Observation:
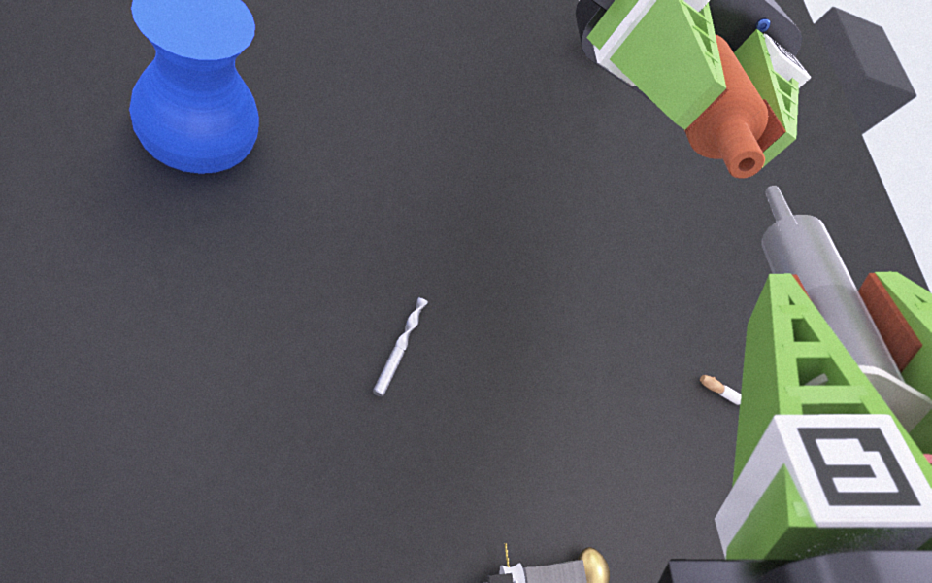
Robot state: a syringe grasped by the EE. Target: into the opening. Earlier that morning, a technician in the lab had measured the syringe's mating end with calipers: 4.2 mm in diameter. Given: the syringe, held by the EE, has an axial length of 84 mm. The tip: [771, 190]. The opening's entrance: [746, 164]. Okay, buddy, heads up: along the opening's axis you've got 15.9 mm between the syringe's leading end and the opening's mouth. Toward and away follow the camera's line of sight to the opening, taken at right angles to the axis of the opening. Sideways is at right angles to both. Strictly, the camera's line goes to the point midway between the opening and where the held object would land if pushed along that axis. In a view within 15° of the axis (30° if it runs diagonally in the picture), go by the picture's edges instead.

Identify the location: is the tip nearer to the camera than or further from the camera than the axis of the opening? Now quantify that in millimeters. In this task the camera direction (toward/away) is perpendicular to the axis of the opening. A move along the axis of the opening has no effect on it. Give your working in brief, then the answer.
Tip at [771, 190], opening at [746, 164]
Gap along the axis ≈ 15.9 mm
Pushed straight in, it lands at [754, 157]
Its miss has a component of 2.8 px nearer to the camera
Scale that way ≈ 2.68 px/mm
Offset = 2.8 / 2.68 = 1.0 mm
Answer: nearer, 1.0 mm
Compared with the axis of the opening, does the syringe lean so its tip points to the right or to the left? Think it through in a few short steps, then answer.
Tip at [771, 190]
30 mm back along its center line: [806, 267]
If it were straight, that would be at [812, 267]
The difference has a component of 5.7 px to the left
At about 4.87 px/mm, that's 5.7 / 4.87 = 1.2 mm
Its tail end leans asin(1.2 / 30) = 2° that way, so its tip points to the right
Answer: right
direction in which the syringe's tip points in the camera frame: [0.09, -0.71, 0.70]
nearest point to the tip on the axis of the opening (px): [763, 197]
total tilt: 3°
